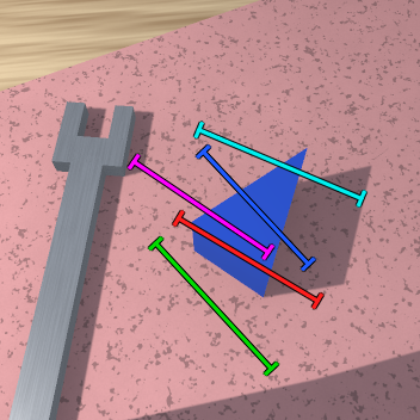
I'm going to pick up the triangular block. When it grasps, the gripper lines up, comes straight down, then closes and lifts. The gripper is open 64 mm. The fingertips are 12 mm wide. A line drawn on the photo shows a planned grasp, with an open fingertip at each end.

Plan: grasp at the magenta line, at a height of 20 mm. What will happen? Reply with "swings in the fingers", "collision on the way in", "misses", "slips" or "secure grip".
collision on the way in
